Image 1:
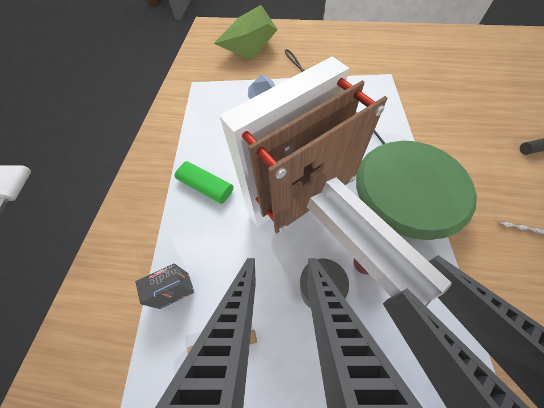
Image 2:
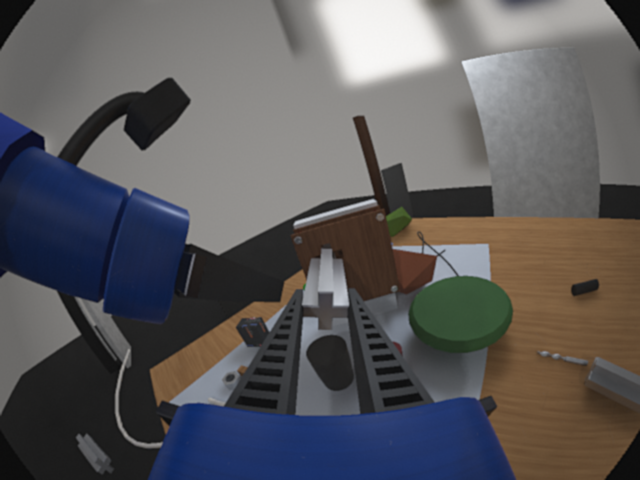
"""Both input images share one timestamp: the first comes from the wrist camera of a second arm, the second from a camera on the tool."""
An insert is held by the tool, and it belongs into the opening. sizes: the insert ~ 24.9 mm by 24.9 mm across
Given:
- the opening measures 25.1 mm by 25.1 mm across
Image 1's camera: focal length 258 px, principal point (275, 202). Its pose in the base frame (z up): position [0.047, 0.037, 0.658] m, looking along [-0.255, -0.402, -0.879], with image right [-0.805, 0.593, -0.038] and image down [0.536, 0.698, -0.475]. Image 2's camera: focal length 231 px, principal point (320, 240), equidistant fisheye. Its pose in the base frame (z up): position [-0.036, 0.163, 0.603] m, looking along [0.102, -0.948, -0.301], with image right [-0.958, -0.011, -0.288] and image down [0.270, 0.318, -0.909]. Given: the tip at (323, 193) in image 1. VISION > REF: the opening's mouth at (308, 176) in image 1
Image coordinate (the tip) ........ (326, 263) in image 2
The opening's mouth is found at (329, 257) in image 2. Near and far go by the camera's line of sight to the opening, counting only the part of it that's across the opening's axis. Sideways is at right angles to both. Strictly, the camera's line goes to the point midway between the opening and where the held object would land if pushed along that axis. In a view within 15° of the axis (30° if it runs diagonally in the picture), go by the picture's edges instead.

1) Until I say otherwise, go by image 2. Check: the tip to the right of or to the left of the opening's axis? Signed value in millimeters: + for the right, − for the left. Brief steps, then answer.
Tip at (326, 263), opening at (329, 257)
Gap along the axis ≈ 16.0 mm
Pushed straight in, it lands at (326, 255)
Its miss has a component of 2.8 px to the left
Scale that way ≈ 1.13 px/mm
Offset = 2.8 / 1.13 = 2.5 mm
So: -2.5
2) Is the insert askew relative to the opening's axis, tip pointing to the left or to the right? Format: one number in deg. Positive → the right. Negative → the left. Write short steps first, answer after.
Tip at (326, 263)
50 mm back along its center line: (325, 292)
If it were straight, that would be at (327, 295)
The difference has a component of 1.7 px to the left
At about 1.61 px/mm, that's 1.7 / 1.61 = 1.1 mm
Its back end leans asin(1.1 / 50) = 1° that way, so its tip points to the right
So: +1
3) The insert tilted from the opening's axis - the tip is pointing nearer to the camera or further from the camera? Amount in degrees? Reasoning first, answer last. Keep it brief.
If it were straight, the insert would be seen about 24° from end-on
It's seen about 21° from end-on
Its back end leans 24 - 21 = 3° nearer to the camera, so its tip points further from the camera
So: 3° further
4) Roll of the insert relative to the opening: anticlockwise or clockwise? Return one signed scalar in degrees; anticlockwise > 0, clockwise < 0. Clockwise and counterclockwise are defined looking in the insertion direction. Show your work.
Across its tip, its midline runs from (312, 262) to (340, 263)
Matched to the opening, that would run from (313, 266) to (340, 259)
So it's rolled about 17° clockwise
So: -17
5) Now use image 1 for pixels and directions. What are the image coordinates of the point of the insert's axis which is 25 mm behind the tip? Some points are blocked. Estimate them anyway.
(354, 224)
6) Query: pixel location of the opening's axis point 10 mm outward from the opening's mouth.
(318, 187)
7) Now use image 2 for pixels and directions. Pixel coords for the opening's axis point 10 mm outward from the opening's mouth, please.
(329, 261)
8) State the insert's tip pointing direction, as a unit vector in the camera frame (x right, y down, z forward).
[0.03, -0.27, 0.96]
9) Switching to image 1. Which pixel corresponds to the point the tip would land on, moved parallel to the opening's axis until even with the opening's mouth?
(305, 175)
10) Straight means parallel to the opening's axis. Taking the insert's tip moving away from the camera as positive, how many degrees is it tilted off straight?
3°
